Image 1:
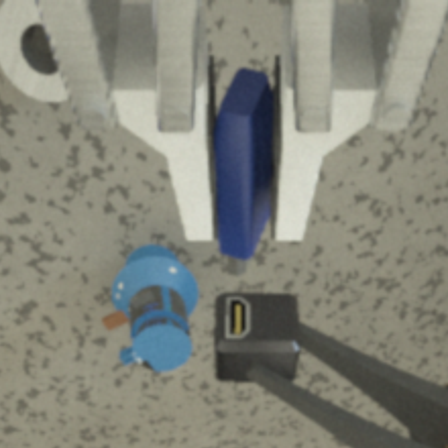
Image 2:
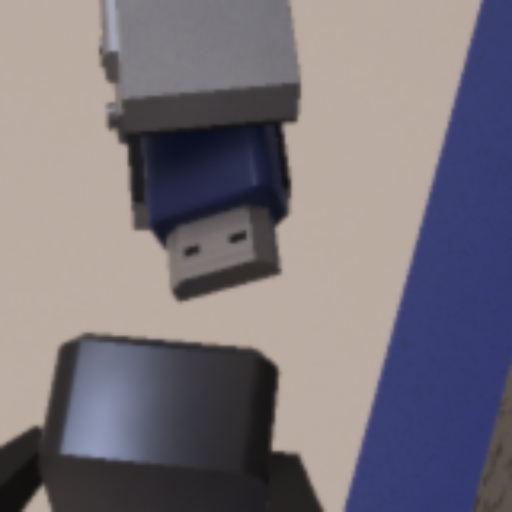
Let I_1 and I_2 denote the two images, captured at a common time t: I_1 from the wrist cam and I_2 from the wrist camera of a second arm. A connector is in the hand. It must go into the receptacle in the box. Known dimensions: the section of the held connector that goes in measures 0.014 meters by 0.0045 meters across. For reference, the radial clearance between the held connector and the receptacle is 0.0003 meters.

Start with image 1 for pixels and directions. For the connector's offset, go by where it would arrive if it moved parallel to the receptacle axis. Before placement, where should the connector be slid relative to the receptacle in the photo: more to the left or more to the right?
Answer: It should be slid more to the left.
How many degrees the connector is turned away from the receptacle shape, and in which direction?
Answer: 20° clockwise
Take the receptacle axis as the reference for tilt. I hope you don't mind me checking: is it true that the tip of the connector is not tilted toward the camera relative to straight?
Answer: Yes
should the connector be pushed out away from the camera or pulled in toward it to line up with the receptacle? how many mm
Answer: pulled in toward the camera, 5 mm
